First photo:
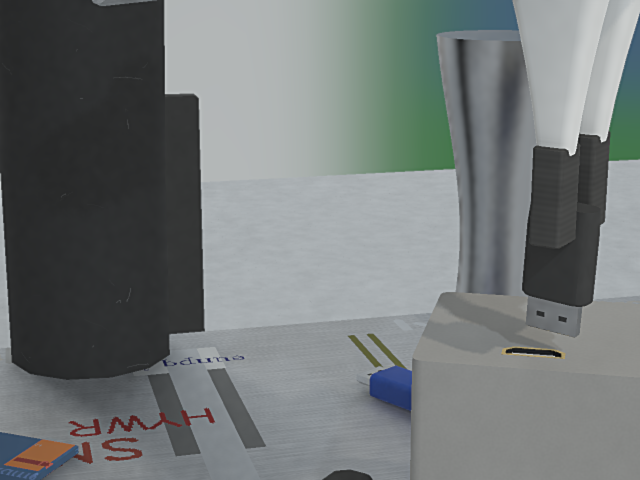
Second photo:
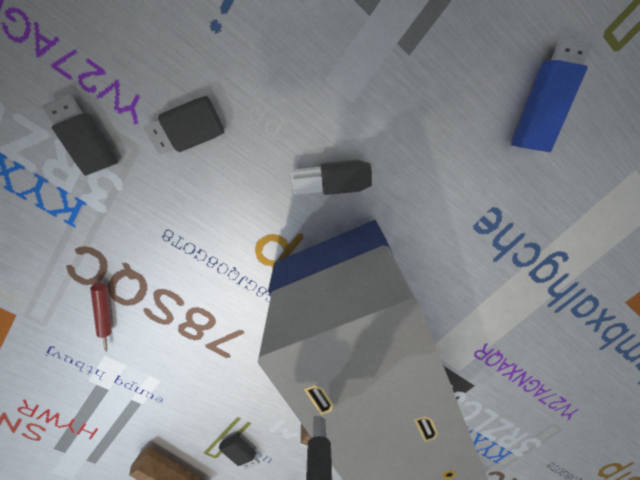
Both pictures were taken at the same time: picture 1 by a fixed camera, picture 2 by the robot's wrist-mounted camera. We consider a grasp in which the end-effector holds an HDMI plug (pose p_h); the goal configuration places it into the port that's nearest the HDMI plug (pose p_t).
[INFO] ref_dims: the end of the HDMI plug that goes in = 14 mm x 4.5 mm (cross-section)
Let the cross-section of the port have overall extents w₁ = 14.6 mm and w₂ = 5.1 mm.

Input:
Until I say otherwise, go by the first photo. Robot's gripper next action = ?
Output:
Swing the HDMI plug's tail end 2.3° left and 3.5° to the far side, pivoting on its tip. Twist it 21.7° counterclockwise, as seen from its tail end. Move the HDMI plug 4.9 mm left and 2.8 mm to the far side. Then push it straight in.
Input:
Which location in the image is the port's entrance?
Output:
(533, 352)
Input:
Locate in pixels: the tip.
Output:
(553, 329)
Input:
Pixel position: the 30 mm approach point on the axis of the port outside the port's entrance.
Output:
(538, 242)
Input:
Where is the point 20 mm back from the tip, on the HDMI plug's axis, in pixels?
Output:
(560, 256)
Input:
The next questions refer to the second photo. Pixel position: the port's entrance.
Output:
(320, 399)
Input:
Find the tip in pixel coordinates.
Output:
(320, 426)
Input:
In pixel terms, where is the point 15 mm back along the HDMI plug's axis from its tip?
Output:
(319, 468)
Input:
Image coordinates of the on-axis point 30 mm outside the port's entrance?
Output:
(323, 479)
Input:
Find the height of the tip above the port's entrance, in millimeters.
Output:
7.7 mm
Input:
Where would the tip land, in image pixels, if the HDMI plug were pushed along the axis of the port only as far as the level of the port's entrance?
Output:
(319, 409)
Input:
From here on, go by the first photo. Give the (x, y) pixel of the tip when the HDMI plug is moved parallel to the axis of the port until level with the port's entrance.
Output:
(552, 357)
